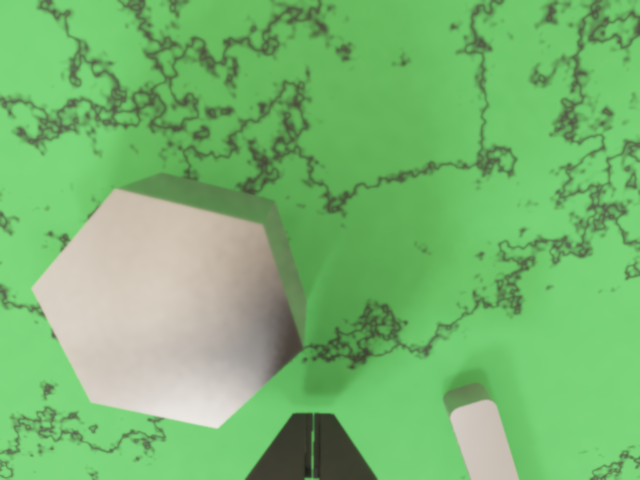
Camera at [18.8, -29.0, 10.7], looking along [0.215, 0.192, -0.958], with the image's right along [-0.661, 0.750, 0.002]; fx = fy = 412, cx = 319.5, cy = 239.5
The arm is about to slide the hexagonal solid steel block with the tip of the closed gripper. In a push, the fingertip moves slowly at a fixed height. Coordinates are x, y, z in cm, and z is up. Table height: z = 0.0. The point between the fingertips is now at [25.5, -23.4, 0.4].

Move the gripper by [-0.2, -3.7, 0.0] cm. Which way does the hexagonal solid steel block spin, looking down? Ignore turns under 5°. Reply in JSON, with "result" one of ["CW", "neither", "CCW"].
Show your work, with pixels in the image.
The push goes from [313, 417] to [218, 341].
In the image, it goes mostly left.
The center of mass is at [188, 295]. Projected to the push's height, it's at [198, 282].
The push's line passes below the center of mass.
Pushing left, below the center of mass, turns it clockwise.
Answer: {"result": "CW"}

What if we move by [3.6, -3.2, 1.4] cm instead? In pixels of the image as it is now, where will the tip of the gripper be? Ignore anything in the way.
[137, 472]
